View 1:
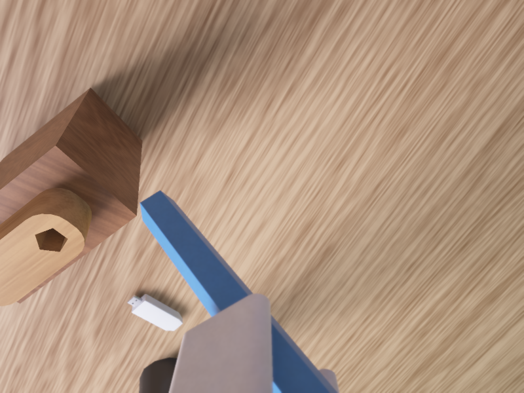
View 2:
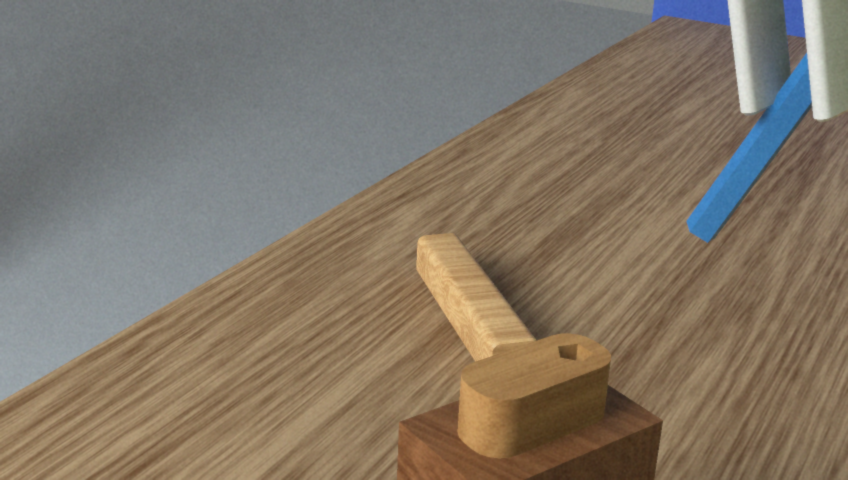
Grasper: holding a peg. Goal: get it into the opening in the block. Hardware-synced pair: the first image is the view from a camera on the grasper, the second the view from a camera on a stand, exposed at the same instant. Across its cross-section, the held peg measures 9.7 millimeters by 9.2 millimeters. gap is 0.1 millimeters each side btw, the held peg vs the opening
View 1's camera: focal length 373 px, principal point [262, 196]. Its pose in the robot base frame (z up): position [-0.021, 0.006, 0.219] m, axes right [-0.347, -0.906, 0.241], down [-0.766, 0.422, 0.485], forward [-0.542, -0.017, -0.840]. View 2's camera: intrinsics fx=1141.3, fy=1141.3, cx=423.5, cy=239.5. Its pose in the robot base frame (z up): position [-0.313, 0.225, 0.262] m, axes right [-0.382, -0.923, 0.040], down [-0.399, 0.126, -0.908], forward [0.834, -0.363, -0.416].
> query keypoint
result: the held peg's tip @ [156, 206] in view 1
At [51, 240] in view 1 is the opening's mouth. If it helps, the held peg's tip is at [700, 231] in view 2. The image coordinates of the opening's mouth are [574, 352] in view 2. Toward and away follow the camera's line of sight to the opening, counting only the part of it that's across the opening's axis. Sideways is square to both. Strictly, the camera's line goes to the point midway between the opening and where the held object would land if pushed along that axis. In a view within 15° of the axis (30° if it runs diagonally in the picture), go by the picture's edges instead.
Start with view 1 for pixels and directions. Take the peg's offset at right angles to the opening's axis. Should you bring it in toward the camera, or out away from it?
Out away from it
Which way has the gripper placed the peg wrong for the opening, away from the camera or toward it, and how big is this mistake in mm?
Toward the camera, 37 mm.
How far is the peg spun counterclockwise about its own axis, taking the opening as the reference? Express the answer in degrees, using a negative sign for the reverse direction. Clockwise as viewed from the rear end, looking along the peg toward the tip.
1
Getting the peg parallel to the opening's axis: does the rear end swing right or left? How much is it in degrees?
25 deg left
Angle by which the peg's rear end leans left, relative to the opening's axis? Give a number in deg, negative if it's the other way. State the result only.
-25
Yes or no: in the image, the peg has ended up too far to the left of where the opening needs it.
No
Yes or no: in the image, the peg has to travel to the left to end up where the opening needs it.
Yes
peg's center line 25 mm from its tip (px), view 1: [203, 266]
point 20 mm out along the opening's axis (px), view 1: [35, 280]
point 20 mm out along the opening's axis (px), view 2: [581, 288]
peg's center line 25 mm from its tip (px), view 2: [749, 164]
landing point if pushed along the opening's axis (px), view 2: [687, 314]
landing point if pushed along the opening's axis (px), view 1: [155, 164]
